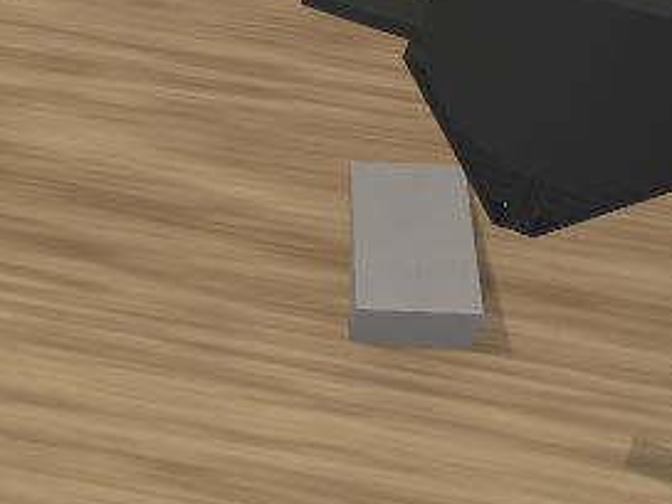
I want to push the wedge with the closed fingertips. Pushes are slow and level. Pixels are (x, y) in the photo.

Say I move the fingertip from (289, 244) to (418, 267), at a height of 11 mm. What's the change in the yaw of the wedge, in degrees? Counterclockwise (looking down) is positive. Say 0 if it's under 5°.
0

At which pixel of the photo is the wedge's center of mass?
(411, 265)
